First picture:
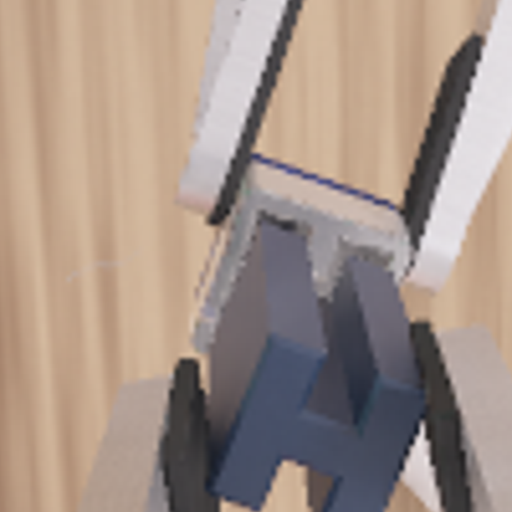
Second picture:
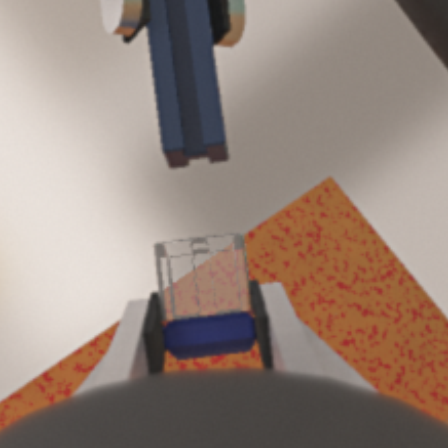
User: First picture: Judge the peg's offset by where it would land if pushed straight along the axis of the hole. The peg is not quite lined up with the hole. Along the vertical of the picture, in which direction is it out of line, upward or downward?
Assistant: Upward
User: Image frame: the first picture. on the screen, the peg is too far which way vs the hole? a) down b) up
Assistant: b
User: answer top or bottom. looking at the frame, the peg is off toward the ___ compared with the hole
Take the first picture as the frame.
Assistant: top
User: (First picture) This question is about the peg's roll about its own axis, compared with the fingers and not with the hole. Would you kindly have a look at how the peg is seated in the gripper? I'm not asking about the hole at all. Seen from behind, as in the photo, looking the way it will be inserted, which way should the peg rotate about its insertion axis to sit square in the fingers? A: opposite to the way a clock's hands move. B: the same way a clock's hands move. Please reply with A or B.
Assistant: A
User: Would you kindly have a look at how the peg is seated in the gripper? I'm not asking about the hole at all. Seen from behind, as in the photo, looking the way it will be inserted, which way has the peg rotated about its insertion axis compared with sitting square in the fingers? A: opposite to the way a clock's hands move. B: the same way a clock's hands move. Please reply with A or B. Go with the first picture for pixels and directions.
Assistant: B
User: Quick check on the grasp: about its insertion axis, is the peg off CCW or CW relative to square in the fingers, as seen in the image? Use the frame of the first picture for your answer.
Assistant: CW
